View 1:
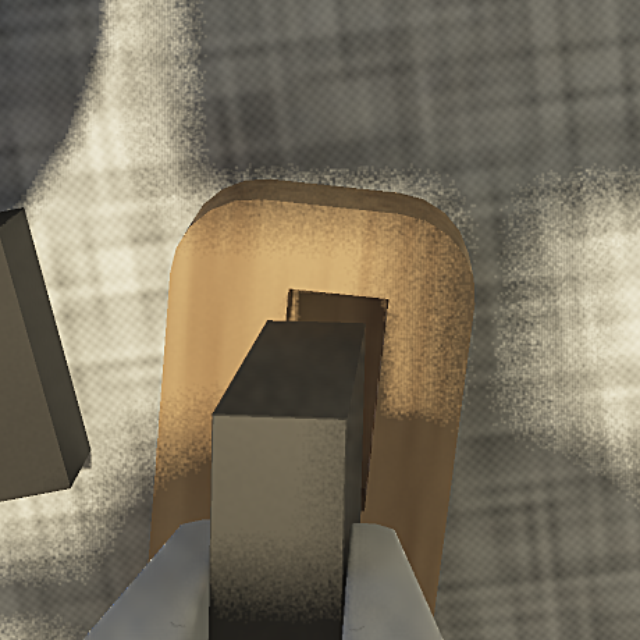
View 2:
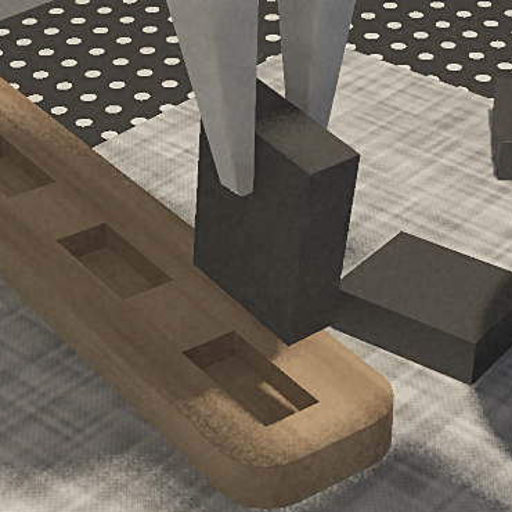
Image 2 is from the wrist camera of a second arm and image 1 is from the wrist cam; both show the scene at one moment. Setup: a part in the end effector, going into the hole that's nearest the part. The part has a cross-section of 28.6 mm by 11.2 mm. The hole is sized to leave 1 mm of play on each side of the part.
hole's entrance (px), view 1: (327, 402)
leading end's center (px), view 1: (313, 444)
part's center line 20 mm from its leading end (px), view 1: (296, 509)
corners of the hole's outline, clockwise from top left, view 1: (288, 288), (388, 299), (364, 511), (268, 501)
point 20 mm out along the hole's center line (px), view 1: (318, 473)
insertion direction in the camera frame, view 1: [0.00, -0.21, 0.98]
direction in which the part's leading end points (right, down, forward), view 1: [0.02, -0.06, 1.00]
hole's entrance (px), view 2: (249, 376)
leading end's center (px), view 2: (262, 294)
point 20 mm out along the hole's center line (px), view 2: (245, 293)
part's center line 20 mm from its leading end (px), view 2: (271, 206)
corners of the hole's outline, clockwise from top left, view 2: (181, 352), (233, 330), (319, 402), (265, 427)
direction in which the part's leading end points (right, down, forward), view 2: [-0.11, 0.65, 0.75]
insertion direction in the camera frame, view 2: [0.00, 0.72, 0.69]
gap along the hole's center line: 22.0 mm
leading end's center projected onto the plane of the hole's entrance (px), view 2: (265, 386)
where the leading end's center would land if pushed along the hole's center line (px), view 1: (324, 369)
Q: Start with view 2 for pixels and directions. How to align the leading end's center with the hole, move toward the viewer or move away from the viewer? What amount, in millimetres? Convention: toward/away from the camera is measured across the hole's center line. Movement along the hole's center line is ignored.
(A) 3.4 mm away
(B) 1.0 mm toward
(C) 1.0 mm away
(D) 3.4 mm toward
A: A
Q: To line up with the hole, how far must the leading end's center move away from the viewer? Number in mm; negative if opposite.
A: 3.4
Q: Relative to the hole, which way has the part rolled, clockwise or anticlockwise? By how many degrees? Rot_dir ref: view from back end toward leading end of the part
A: 4.8 degrees anticlockwise
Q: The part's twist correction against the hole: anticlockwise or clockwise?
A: The twist correction is clockwise.
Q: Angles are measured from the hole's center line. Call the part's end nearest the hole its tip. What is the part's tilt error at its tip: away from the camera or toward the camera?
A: The tip is off by 5.8° away from the camera.
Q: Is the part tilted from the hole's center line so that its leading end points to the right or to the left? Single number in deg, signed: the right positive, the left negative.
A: -6.2
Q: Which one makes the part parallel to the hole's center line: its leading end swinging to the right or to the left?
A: right
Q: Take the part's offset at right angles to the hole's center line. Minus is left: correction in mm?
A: -3.3 mm
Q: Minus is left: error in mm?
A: 3.3 mm
